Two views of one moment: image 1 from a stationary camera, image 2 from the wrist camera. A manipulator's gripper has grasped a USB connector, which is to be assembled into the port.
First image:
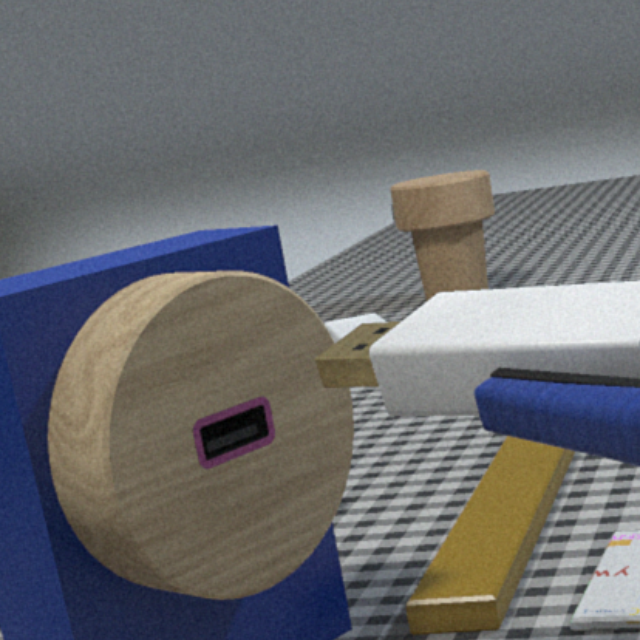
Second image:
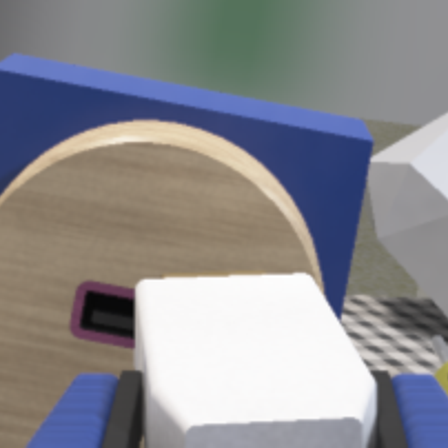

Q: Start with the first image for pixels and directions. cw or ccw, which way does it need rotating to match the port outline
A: cw
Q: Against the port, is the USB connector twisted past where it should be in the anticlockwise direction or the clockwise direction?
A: anticlockwise
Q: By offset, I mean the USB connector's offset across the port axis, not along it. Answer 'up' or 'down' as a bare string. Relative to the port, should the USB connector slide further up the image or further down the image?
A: down
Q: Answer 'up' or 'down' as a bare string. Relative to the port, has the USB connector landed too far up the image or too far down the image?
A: up
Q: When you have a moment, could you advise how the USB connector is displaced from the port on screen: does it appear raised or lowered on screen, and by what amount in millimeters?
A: Raised, 12 mm
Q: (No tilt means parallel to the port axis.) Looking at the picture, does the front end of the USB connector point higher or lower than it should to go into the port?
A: lower
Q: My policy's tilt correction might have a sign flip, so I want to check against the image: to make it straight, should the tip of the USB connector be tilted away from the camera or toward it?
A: The tip should be tilted away from the camera.
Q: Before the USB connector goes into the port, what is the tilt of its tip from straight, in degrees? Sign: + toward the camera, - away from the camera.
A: +6.4°
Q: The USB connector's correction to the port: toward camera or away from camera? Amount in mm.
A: Toward camera, 6 mm.
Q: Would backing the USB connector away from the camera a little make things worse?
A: Yes
